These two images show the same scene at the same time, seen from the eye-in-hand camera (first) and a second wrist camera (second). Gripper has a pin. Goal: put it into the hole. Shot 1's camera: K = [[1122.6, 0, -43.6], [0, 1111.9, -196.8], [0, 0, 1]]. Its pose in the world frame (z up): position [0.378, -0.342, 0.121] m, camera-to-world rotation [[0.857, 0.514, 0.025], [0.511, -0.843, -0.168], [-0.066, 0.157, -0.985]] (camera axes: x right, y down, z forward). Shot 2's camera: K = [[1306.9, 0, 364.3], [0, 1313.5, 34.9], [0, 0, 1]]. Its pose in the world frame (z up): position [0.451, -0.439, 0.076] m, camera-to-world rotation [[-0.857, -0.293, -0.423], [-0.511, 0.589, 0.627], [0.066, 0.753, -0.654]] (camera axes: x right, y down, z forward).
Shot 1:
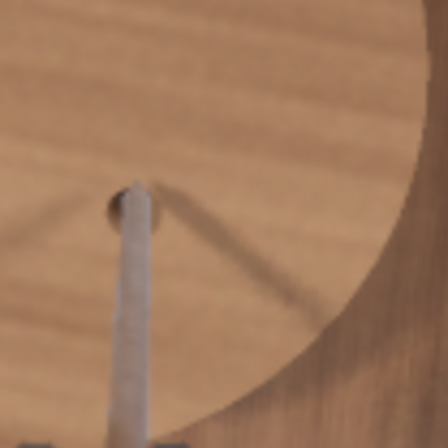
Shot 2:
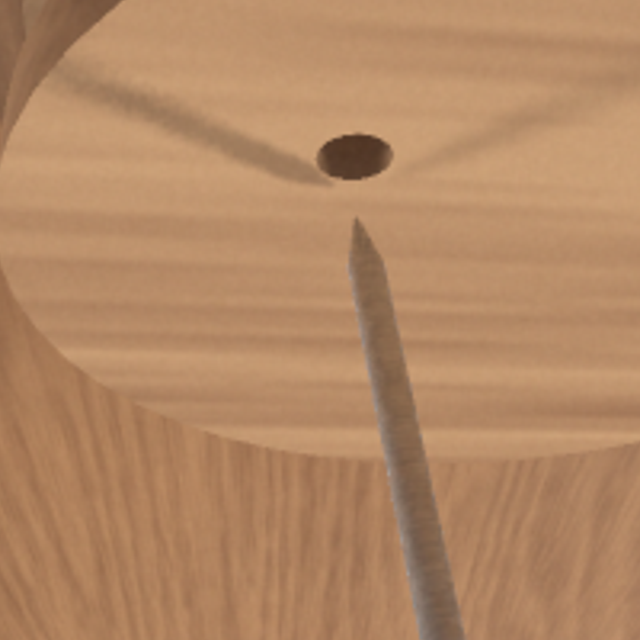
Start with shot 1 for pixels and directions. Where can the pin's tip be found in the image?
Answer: (138, 181)
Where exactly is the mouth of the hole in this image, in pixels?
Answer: (134, 213)
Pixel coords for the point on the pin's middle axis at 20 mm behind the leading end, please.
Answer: (132, 316)
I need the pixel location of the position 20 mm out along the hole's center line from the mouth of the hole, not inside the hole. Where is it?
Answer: (159, 356)
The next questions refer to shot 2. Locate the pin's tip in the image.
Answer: (356, 218)
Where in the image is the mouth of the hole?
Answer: (354, 157)
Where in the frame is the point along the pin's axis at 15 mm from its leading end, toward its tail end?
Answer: (400, 434)
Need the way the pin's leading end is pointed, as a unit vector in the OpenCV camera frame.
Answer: [-0.18, -0.75, 0.64]
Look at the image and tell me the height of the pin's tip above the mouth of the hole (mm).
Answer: 2.0
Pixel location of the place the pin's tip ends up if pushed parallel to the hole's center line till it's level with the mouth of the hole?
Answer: (354, 193)
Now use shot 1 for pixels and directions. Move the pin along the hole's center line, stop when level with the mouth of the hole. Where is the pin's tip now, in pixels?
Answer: (136, 170)
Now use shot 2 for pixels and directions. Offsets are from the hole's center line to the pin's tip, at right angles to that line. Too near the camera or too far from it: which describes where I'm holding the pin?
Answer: Too far from it.
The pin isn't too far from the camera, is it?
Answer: Yes, it is.
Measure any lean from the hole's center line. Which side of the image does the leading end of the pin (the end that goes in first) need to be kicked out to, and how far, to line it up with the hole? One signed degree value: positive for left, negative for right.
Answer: -6°
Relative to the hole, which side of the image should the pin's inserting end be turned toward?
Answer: Right
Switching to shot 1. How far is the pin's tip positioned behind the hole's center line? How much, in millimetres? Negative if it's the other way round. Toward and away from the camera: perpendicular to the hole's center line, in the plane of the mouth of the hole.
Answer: -4.0
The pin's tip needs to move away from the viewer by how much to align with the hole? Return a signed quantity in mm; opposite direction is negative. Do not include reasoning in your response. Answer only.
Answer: 4.0
